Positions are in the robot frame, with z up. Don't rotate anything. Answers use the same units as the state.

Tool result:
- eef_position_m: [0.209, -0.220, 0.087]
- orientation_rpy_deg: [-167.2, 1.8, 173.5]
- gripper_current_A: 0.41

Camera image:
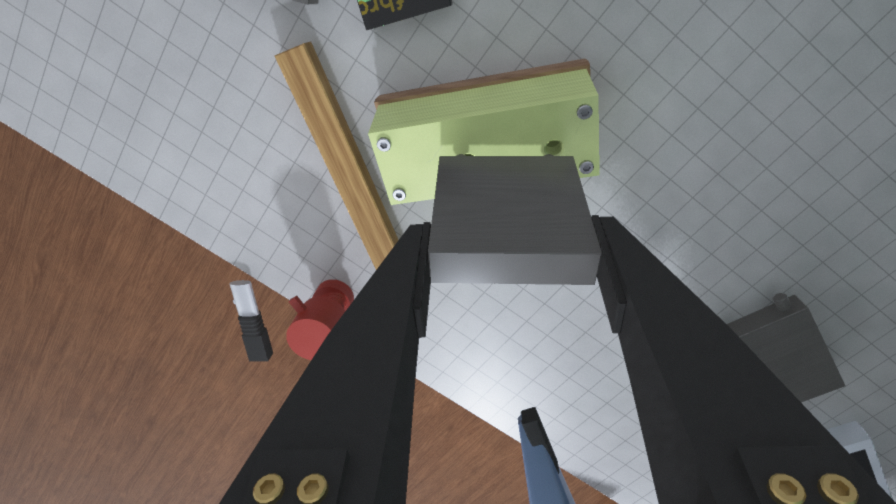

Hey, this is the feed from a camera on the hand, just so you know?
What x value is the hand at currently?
0.209

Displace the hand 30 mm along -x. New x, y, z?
[0.179, -0.220, 0.087]
